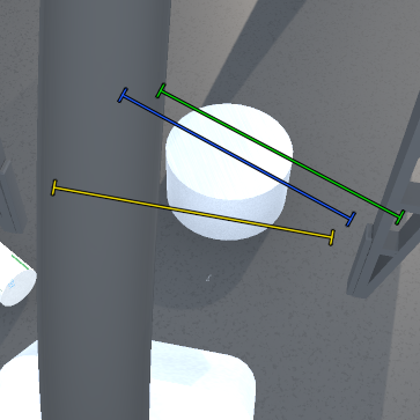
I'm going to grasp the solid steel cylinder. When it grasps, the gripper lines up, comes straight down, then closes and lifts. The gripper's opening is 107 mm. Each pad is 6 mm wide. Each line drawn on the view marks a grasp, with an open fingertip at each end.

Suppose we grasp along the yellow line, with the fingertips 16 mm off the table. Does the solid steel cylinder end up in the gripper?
No.
